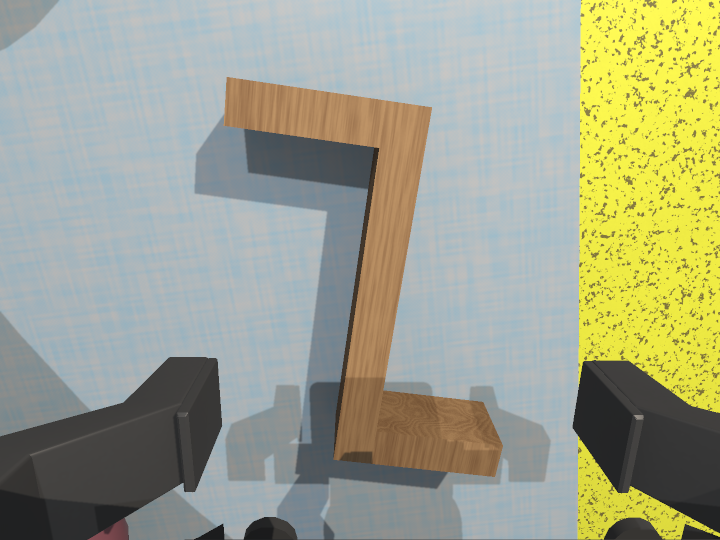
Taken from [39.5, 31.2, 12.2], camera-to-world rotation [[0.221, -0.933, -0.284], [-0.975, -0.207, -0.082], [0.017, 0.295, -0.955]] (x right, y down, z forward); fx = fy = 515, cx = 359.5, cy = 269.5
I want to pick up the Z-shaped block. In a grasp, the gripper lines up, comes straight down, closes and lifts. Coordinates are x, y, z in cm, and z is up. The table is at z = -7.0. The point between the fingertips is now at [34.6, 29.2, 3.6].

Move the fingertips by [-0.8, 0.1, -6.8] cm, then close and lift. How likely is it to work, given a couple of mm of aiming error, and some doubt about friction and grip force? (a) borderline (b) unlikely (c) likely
b

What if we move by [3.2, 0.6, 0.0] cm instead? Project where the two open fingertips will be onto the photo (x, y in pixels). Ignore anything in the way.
[213, 225] and [607, 230]

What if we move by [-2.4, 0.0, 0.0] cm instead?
[203, 494] and [536, 495]
